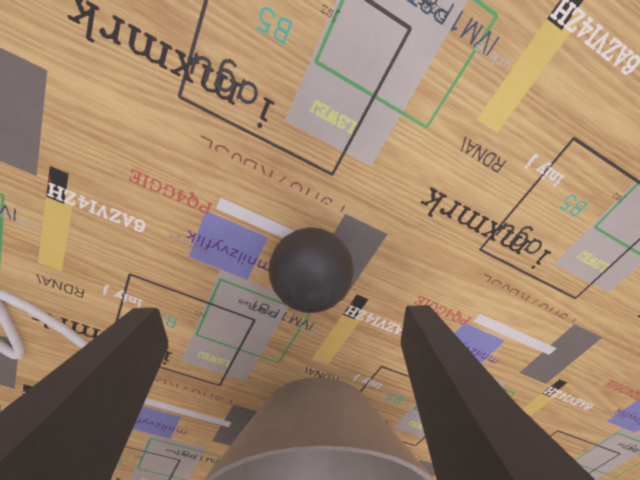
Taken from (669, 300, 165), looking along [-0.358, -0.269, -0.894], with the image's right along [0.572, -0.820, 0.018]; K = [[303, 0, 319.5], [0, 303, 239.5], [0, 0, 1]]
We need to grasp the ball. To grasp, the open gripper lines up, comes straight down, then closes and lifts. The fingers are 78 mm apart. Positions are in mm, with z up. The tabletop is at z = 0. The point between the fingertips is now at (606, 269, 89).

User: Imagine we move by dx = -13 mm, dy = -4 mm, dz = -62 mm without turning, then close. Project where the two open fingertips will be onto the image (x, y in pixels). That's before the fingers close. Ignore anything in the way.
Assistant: (213, 263) and (361, 262)

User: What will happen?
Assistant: It's held firmly, and lifts cleanly.

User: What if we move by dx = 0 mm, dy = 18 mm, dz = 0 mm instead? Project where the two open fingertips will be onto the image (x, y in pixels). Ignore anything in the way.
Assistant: (107, 300) and (359, 298)

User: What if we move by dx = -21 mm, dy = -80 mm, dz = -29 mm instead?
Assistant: (324, 379) and (477, 377)
